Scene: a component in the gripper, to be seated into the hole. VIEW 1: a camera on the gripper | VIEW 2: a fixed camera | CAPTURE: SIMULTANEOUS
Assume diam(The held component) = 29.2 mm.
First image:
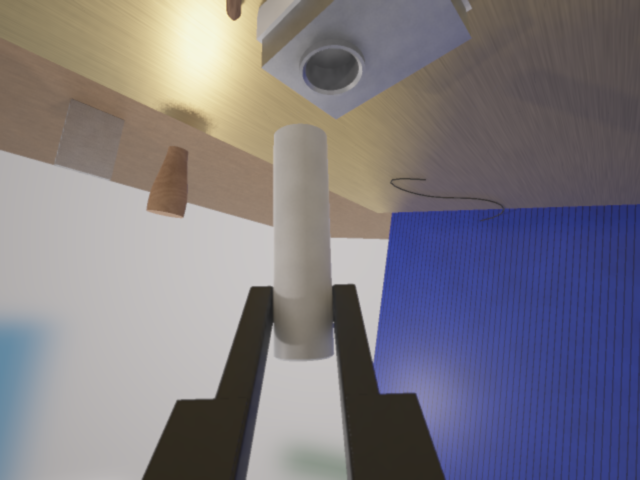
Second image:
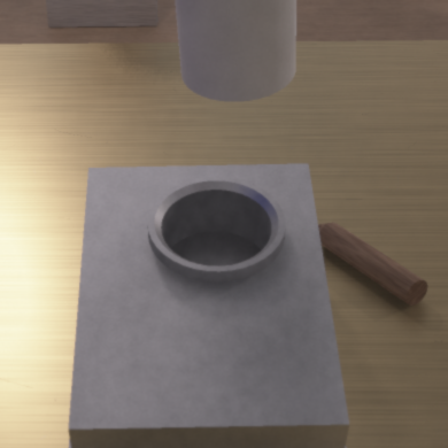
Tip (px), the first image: (300, 138)
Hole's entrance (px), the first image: (332, 73)
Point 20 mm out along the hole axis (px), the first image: (333, 104)
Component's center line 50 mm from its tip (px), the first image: (301, 226)
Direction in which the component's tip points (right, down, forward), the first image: [-0.03, -0.98, 0.20]
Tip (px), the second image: (238, 69)
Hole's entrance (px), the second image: (216, 221)
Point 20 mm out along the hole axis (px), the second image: (217, 163)
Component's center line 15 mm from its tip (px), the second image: (236, 16)
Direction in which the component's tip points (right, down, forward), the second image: [0.08, 0.73, 0.68]
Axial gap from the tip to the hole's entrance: 34 mm
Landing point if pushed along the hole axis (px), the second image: (234, 172)
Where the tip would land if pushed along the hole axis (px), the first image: (300, 86)
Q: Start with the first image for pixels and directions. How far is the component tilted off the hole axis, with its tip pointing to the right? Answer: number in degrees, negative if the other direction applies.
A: 0.0
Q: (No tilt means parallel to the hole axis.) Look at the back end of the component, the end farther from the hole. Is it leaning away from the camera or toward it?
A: Away
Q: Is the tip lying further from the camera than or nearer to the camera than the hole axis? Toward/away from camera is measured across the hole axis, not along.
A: Further
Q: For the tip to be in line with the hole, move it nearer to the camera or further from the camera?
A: Nearer
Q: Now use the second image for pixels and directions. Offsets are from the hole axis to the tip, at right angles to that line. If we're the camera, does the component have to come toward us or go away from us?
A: toward us
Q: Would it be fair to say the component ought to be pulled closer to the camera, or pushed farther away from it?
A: pulled
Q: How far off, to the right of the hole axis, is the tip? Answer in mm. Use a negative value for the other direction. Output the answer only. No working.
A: 5
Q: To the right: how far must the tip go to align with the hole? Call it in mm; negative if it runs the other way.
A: -5
